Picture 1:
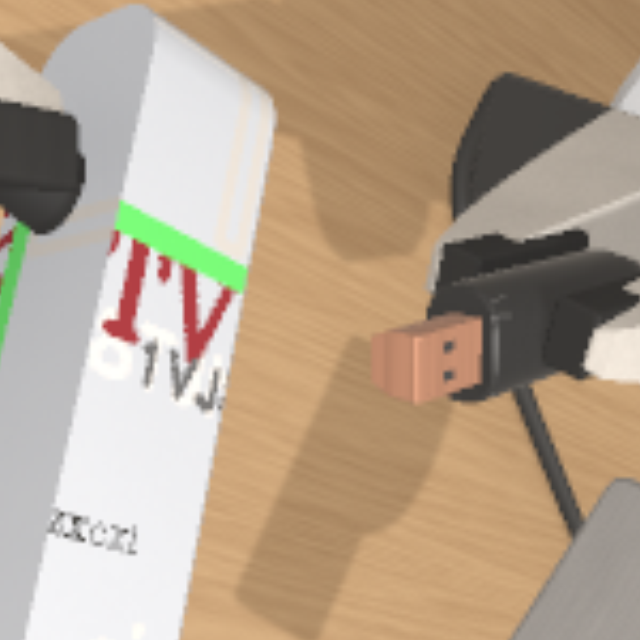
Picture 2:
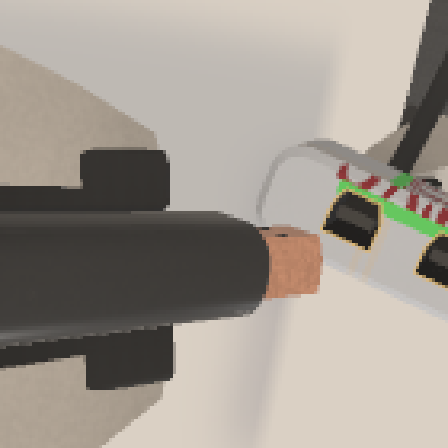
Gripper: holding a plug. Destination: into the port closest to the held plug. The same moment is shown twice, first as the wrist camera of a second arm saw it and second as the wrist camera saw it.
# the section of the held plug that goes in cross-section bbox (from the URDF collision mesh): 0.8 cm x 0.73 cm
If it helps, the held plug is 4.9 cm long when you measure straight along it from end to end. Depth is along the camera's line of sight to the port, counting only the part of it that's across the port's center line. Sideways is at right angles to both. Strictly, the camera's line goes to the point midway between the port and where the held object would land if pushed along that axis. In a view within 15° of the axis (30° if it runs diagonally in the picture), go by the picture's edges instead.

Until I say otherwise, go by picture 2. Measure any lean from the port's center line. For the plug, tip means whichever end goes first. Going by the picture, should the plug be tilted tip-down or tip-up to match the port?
tip-up
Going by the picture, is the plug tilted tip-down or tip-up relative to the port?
tip-down
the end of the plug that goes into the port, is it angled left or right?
right
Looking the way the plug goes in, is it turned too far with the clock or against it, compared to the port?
Against it
